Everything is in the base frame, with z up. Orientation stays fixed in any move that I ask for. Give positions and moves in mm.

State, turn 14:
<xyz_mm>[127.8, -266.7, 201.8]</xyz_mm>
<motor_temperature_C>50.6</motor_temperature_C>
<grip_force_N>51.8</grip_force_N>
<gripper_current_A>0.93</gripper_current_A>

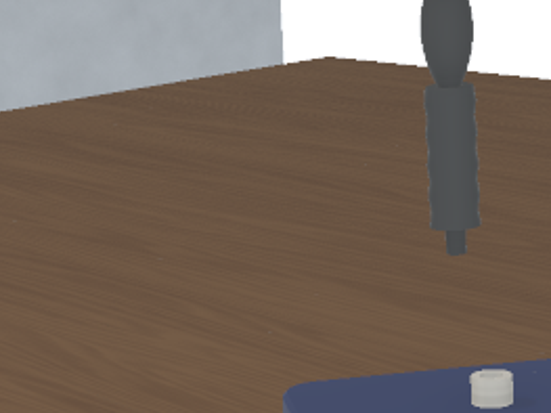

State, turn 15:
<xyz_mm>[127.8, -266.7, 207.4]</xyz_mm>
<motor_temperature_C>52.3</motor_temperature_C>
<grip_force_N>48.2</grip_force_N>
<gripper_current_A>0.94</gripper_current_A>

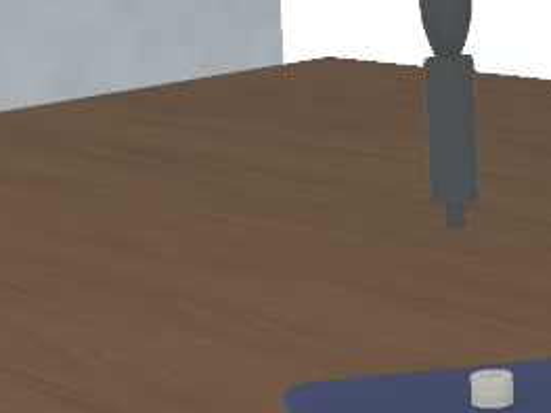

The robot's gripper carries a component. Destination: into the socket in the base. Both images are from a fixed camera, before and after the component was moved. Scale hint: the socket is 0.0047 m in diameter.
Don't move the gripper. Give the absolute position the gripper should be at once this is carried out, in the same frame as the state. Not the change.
[127.8, -266.7, 207.4]
